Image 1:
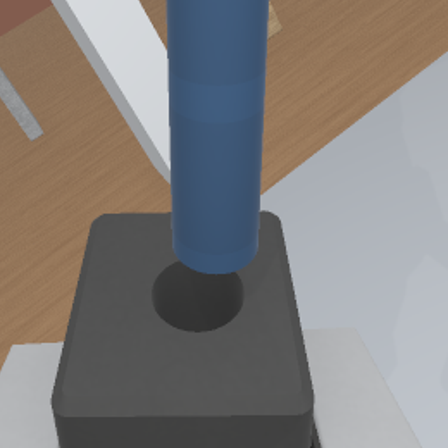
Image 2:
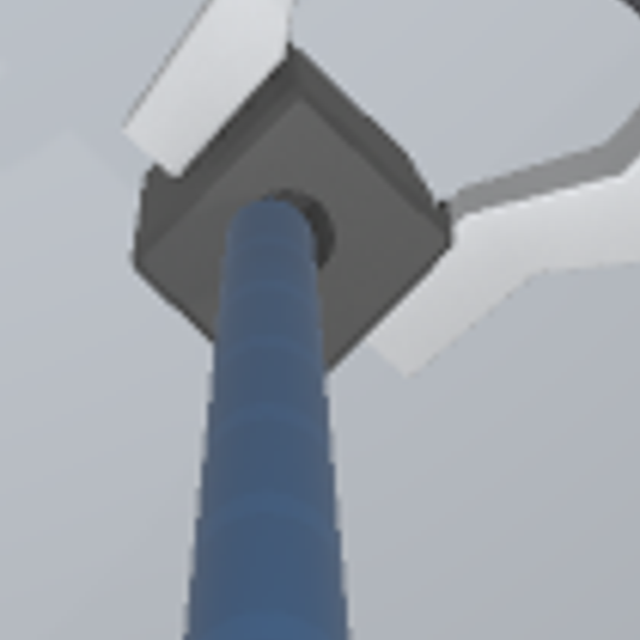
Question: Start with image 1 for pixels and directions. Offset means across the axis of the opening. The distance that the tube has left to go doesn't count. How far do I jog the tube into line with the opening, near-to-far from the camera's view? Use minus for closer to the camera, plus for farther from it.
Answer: -0.9 mm
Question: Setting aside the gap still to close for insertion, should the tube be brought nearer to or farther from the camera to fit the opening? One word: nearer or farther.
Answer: nearer
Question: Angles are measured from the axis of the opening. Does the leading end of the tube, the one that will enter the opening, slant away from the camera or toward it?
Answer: toward
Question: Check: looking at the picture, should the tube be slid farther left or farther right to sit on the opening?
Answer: Farther left
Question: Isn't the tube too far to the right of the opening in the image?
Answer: Yes
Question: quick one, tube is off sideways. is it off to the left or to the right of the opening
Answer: to the right
